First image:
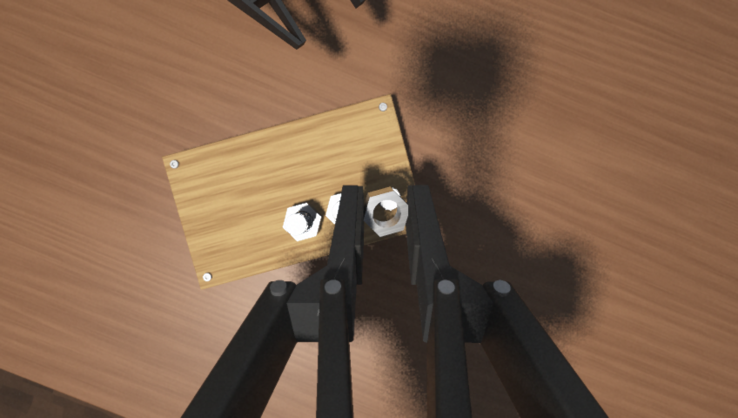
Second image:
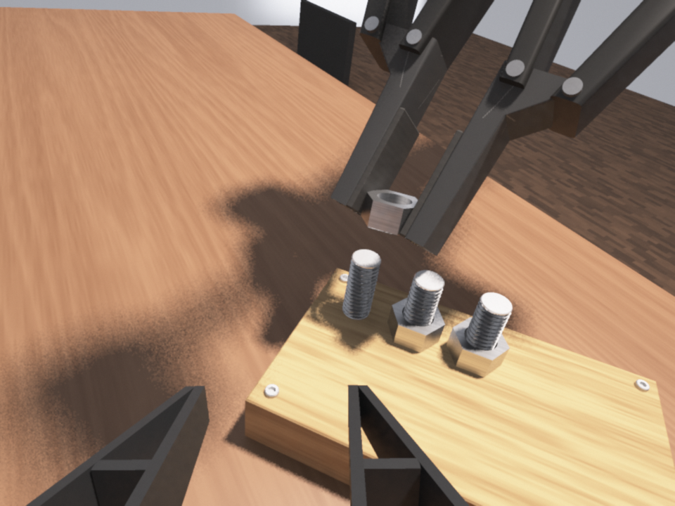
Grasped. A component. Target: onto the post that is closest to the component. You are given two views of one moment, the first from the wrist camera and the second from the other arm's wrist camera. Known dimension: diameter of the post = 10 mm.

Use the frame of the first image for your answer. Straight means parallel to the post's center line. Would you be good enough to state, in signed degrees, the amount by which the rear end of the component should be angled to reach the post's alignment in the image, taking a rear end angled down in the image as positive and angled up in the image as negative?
-12°

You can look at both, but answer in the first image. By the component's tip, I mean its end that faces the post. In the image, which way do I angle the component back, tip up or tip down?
Tip down

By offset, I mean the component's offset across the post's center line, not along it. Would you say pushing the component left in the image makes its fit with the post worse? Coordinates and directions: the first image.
Yes

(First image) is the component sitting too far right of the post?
no

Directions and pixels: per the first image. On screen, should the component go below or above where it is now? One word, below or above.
above

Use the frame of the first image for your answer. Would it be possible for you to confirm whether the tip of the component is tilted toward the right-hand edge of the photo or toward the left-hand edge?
It is tilted toward the left-hand edge.

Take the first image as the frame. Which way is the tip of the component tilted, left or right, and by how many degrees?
Left, 5 degrees
